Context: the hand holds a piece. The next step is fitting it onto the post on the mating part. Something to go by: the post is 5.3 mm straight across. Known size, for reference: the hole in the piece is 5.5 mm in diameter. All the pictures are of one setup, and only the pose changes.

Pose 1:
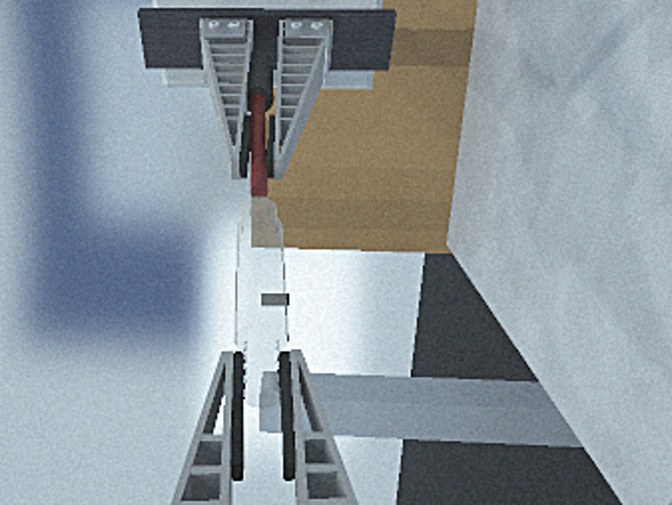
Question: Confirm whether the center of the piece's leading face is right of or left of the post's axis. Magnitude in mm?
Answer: 0.0 mm
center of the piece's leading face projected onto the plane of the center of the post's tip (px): (259, 192)

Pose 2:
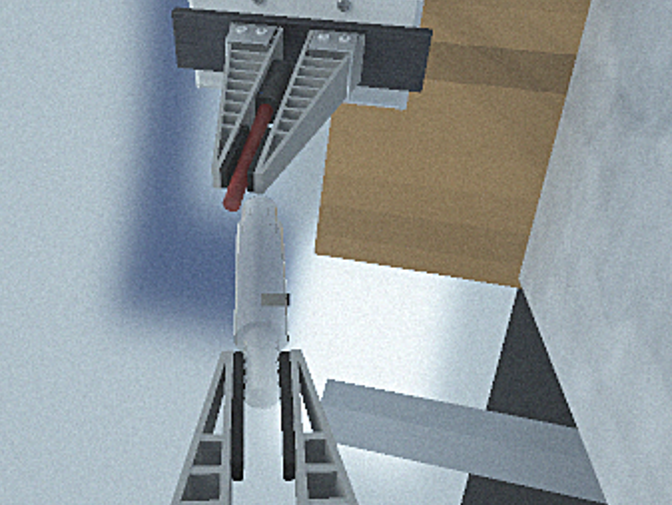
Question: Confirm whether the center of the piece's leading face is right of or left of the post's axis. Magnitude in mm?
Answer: right, 8.1 mm
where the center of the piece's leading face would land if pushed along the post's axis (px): (260, 207)

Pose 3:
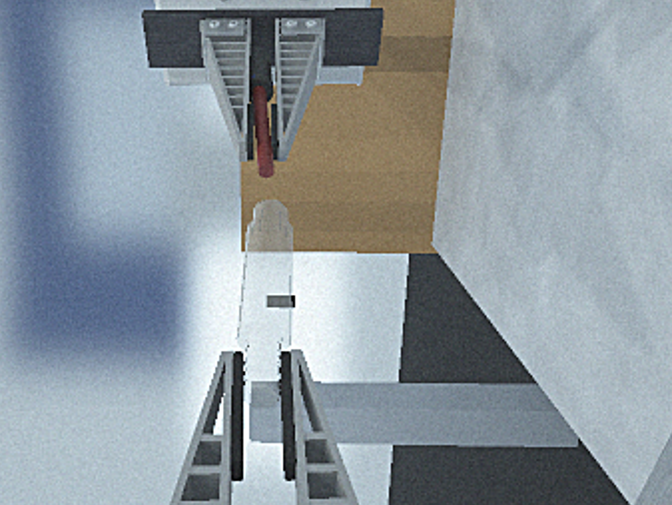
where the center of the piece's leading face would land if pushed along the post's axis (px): (266, 164)

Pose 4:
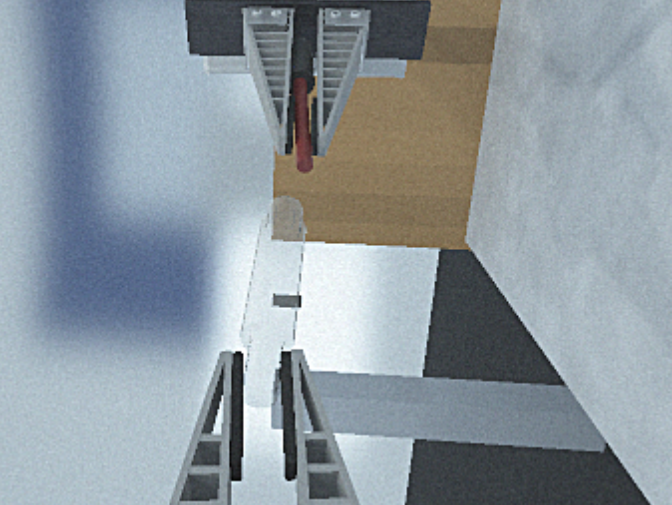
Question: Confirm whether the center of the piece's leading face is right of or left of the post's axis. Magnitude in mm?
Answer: left, 6.3 mm
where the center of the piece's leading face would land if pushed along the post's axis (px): (284, 160)

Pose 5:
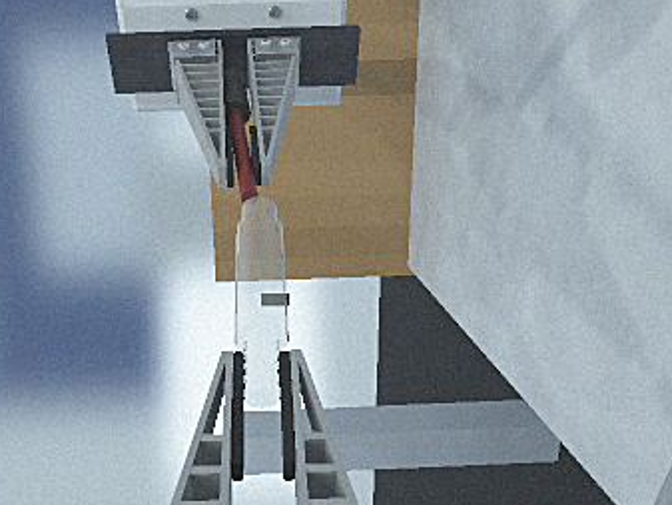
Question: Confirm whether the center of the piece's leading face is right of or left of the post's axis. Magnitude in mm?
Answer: right, 2.2 mm
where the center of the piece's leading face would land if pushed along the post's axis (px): (257, 196)

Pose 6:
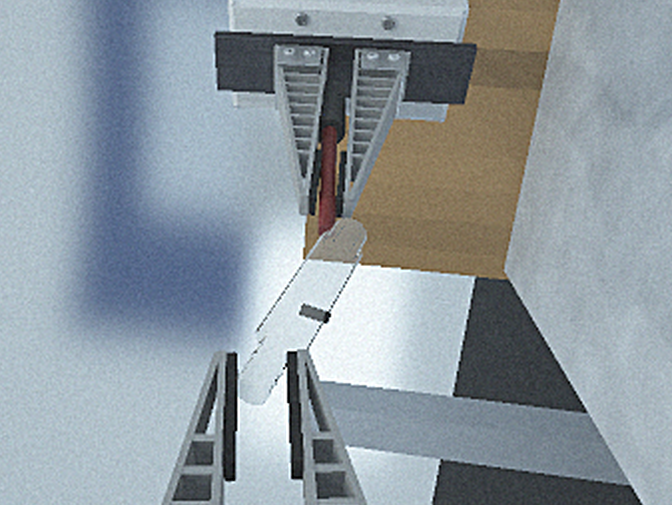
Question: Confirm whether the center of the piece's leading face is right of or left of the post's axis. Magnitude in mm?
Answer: right, 6.7 mm
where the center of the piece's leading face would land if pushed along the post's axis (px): (350, 225)

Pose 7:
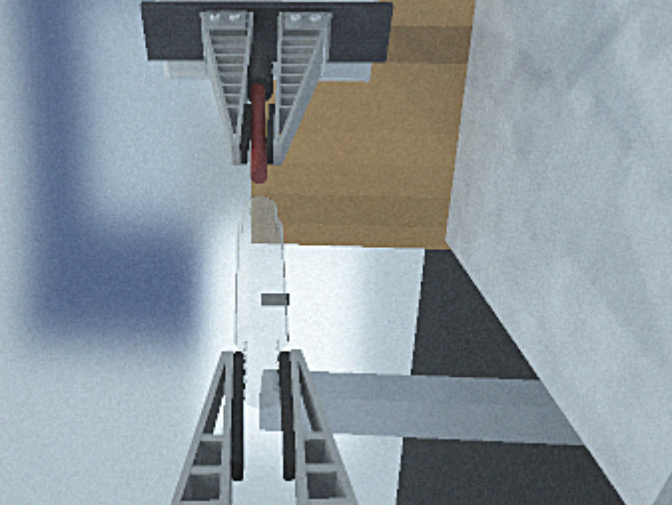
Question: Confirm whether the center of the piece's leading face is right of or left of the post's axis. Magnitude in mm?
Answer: 0.0 mm
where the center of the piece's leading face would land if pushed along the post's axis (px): (259, 176)

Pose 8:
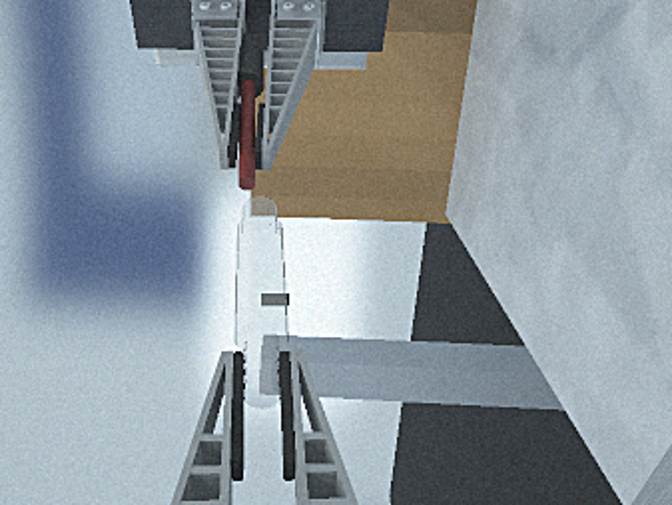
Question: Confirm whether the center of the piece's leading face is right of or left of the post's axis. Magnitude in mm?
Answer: right, 3.8 mm
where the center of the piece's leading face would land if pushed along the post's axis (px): (259, 183)
